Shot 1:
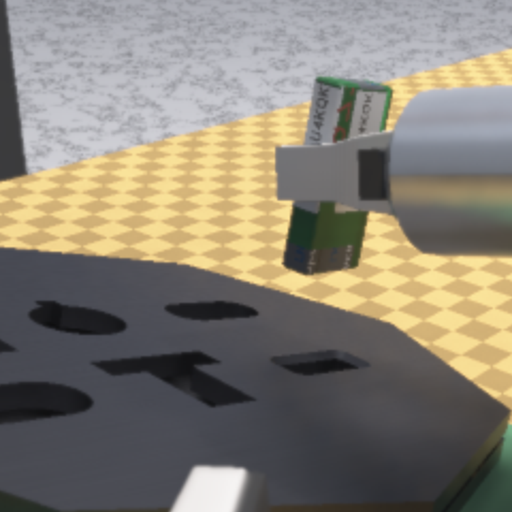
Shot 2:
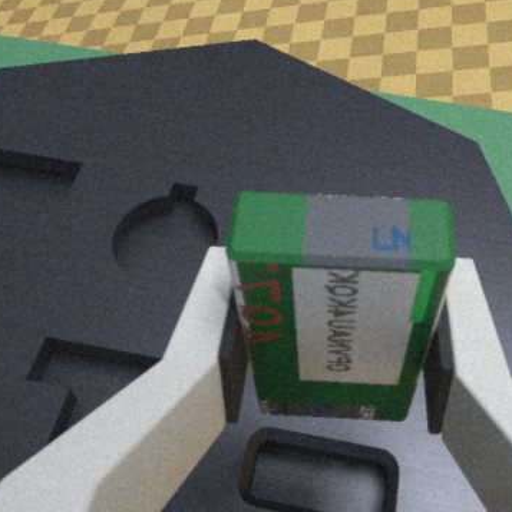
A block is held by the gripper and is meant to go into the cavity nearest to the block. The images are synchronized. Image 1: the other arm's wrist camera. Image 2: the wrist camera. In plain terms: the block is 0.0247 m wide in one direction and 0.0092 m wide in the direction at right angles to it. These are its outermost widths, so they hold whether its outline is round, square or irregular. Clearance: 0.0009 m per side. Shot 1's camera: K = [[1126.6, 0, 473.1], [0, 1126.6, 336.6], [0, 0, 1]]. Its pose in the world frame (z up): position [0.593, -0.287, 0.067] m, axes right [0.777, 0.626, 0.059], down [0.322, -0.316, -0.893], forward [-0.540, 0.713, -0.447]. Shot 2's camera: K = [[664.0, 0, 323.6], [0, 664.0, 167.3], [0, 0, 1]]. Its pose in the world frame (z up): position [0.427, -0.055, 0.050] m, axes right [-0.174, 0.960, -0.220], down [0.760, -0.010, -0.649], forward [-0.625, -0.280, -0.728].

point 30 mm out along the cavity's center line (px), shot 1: (341, 258)
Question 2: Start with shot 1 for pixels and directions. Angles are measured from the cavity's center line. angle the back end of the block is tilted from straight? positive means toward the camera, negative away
+2°
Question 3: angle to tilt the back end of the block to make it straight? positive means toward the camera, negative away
-2°
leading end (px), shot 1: (320, 267)
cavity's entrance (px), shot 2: (319, 476)
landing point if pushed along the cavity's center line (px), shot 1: (303, 353)
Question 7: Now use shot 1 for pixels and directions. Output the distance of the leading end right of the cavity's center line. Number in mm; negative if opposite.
-5.2
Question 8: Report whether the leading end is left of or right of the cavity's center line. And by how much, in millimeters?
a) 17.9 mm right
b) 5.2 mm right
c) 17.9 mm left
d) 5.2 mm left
d
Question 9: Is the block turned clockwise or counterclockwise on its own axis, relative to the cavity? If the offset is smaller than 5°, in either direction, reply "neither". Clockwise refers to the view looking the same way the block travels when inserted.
counterclockwise
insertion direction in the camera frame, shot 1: [-0.22, 0.94, 0.25]
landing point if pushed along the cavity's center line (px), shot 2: (328, 438)
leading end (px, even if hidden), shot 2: (334, 392)
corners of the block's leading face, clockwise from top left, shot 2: (268, 366), (401, 373), (402, 418), (264, 411)
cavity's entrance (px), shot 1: (321, 362)
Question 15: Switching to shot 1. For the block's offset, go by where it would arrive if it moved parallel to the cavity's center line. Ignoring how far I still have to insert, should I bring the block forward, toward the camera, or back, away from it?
I should bring it forward.
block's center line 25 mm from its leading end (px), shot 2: (336, 329)
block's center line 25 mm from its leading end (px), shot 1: (337, 179)
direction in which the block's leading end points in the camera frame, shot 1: [-0.22, 0.93, 0.28]
